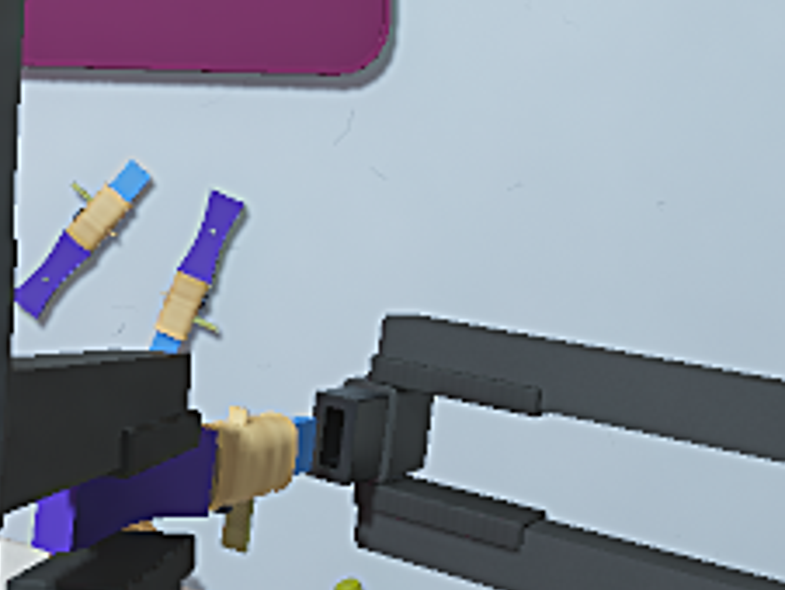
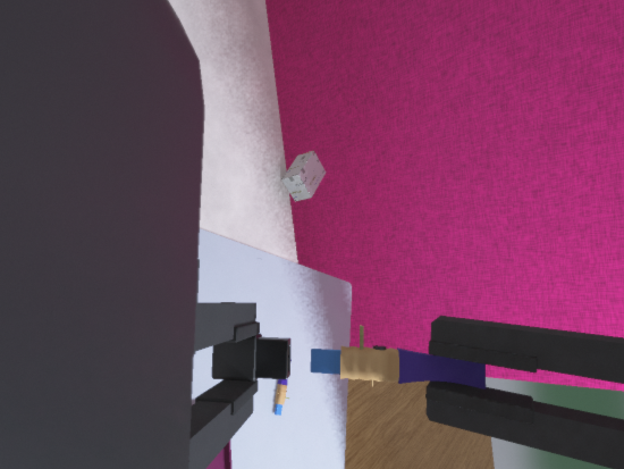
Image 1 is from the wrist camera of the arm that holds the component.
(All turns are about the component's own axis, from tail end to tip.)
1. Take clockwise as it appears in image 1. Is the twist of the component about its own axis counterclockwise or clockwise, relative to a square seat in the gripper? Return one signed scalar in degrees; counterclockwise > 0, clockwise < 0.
-7.6

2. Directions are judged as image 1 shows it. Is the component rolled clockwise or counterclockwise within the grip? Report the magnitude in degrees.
7.6° clockwise

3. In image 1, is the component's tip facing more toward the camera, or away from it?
away
